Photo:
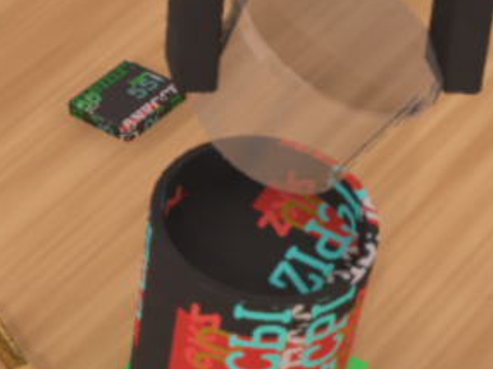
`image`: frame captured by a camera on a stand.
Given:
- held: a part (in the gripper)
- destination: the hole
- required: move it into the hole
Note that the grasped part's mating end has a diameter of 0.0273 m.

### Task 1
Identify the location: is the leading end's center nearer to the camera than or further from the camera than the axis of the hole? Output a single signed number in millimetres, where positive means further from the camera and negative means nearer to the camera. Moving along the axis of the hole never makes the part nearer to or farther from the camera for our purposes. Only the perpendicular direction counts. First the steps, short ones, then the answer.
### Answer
Leading end at (271, 126), hole at (266, 216)
Gap along the axis ≈ 25.0 mm
Pushed straight in, it lands at (251, 232)
Its miss has a component of 19.0 px nearer to the camera
Scale that way ≈ 4.34 px/mm
Offset = 19.0 / 4.34 = 4.4 mm
Answer: -4.4
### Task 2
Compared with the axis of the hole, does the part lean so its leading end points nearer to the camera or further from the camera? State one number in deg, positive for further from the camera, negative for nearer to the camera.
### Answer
-5
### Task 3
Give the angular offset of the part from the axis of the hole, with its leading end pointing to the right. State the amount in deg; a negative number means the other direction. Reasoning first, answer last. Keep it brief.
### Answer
Leading end at (271, 126)
20 mm back along its center line: (333, 40)
If it were straight, that would be at (289, 31)
The difference has a component of 45.0 px to the right
At about 6.68 px/mm, that's 45.0 / 6.68 = 6.7 mm
Its back end leans asin(6.7 / 20) = 20° that way, so its leading end points to the left
Answer: -20
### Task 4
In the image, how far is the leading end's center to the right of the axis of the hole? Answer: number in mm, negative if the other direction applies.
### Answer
-1.9
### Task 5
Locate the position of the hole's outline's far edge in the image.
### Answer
(279, 144)
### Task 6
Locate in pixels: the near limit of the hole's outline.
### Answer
(251, 293)
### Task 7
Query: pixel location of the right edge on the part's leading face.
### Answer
(346, 164)
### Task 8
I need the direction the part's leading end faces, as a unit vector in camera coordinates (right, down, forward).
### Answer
[-0.53, 0.58, 0.62]
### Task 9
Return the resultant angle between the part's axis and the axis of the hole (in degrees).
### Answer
20°
